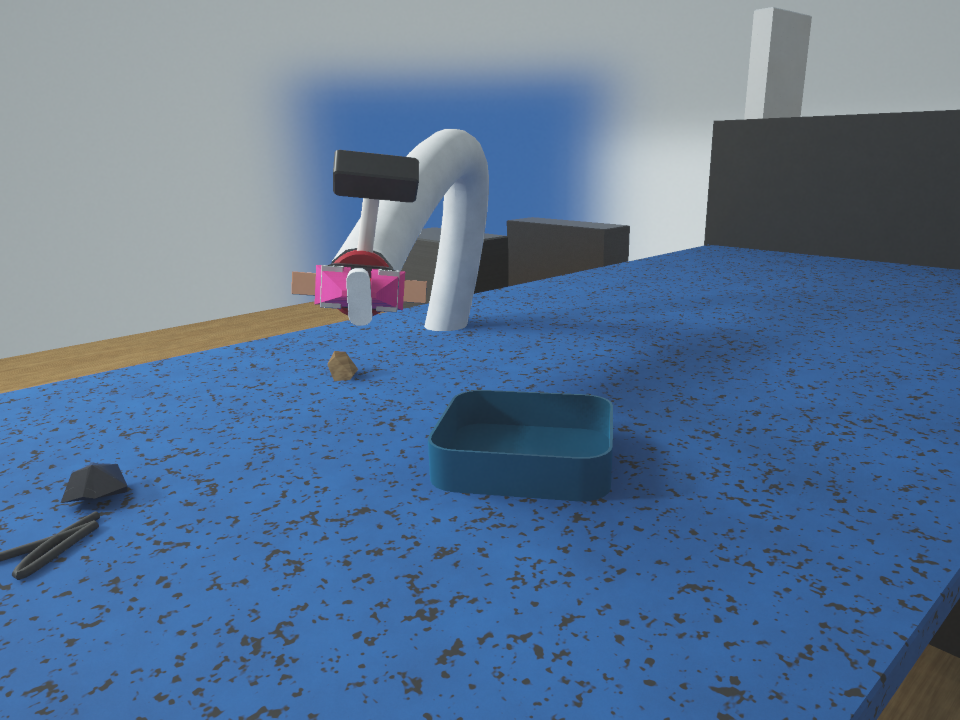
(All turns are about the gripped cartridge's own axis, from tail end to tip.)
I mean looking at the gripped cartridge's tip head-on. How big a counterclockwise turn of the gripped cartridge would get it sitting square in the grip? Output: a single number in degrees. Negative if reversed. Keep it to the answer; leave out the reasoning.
-7
